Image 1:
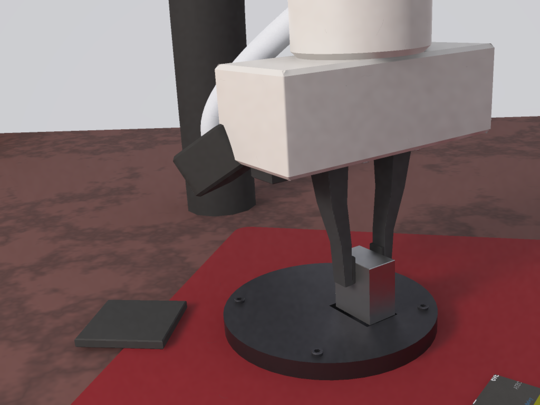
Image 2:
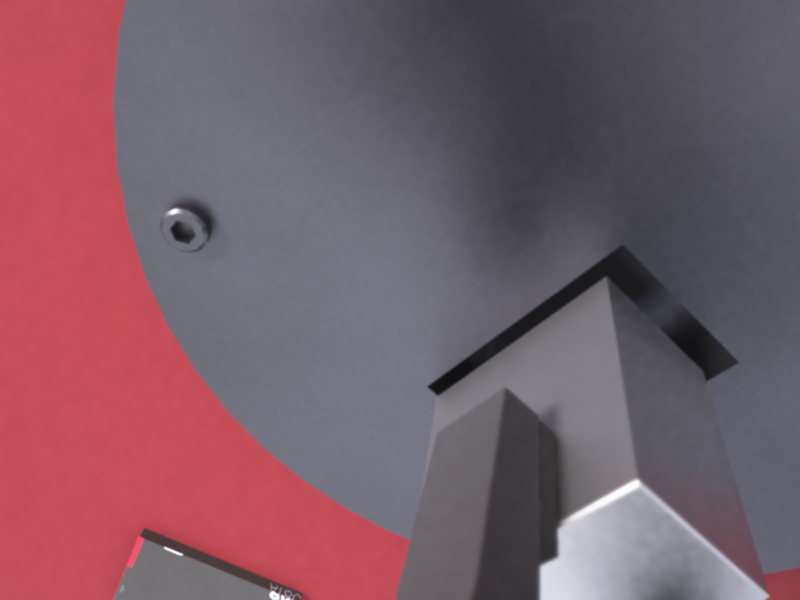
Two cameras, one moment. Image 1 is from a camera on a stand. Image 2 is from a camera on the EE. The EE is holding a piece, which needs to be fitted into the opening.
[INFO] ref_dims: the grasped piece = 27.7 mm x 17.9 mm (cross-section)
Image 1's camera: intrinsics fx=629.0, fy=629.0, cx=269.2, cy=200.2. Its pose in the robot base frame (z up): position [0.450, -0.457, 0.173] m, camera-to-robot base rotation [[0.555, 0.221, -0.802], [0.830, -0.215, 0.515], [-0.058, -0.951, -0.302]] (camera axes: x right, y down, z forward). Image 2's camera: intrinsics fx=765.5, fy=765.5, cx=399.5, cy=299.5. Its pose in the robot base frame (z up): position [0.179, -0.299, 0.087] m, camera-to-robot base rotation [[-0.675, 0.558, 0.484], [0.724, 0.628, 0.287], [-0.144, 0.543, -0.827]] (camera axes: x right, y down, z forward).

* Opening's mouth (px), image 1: x=362, y=309
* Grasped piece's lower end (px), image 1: x=364, y=310
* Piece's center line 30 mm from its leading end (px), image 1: x=364, y=260
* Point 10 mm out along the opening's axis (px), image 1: x=362, y=293
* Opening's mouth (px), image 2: x=575, y=375
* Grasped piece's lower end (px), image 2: x=564, y=383
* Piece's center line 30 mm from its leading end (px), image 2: x=574, y=586
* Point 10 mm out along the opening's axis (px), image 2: x=579, y=429
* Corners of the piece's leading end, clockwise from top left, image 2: x=436, y=395, x=606, y=275, x=702, y=369, x=529, y=472
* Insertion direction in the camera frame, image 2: [0.14, -0.54, 0.83]
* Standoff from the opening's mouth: 0.2 mm
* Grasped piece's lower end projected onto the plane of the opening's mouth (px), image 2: x=563, y=382
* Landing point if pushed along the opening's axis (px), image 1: x=364, y=311
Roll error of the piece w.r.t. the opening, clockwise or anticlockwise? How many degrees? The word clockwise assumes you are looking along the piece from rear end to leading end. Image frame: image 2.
0°
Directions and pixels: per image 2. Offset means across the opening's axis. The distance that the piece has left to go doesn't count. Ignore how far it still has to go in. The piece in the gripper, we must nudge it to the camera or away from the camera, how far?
To the camera, 1.1 mm.
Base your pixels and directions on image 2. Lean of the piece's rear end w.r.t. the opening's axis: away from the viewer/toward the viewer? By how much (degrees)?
0°
